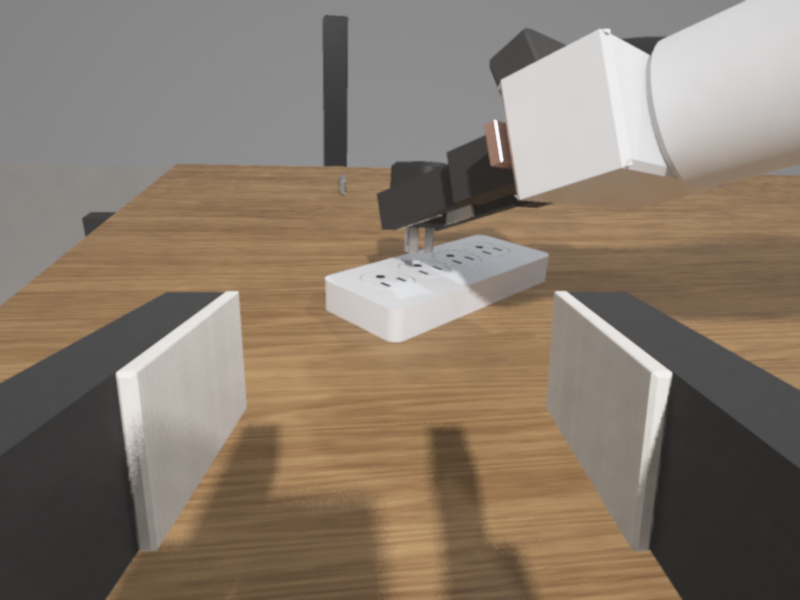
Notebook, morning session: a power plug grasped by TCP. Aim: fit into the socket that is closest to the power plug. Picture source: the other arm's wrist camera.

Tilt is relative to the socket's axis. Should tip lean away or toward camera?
away

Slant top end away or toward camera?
toward

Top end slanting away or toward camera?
away

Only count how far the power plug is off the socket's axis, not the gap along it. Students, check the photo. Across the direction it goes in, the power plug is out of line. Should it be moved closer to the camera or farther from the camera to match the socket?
Farther

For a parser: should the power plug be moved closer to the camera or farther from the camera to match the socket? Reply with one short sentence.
It should be moved farther from the camera.

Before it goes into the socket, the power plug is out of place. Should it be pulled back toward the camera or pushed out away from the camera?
Pushed out

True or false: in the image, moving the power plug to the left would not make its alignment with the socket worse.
False

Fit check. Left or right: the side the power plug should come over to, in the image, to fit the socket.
Right

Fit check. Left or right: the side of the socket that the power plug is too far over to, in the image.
Left
